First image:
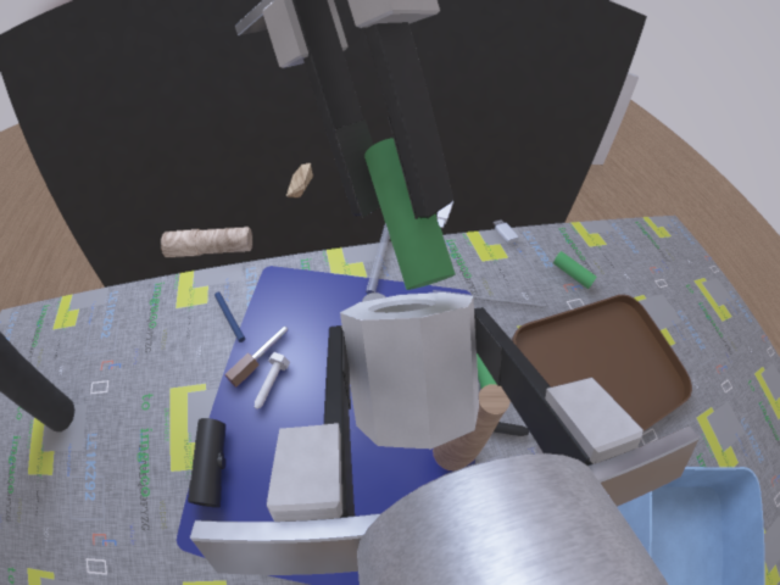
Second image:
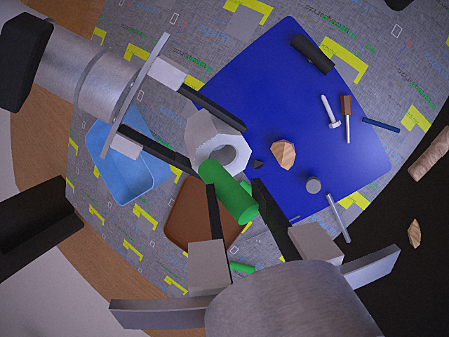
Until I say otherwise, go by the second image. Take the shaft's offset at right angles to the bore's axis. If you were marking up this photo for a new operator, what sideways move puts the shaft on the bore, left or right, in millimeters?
Right, 16.3 mm
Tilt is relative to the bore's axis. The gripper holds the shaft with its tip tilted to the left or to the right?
The tip is tilted to the left.
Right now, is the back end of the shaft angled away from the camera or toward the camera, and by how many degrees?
Away from the camera, 6 degrees
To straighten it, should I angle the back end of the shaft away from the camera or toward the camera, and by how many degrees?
Toward the camera, 6 degrees
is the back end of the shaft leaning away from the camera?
yes
